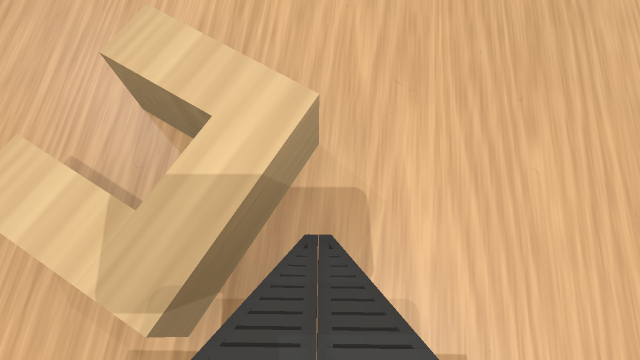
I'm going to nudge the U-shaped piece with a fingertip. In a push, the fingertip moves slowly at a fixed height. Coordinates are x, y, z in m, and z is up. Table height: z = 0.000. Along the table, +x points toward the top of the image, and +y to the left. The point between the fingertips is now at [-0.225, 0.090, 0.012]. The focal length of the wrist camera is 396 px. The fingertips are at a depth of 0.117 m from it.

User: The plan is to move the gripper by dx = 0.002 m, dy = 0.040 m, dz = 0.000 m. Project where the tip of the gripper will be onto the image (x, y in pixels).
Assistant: [182, 251]

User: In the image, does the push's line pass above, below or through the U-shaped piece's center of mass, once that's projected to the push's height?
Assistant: Below it

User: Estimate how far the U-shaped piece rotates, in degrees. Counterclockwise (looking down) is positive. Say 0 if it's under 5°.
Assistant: -20

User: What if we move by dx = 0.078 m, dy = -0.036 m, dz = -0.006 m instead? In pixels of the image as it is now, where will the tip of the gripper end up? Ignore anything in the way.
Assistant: [413, 54]
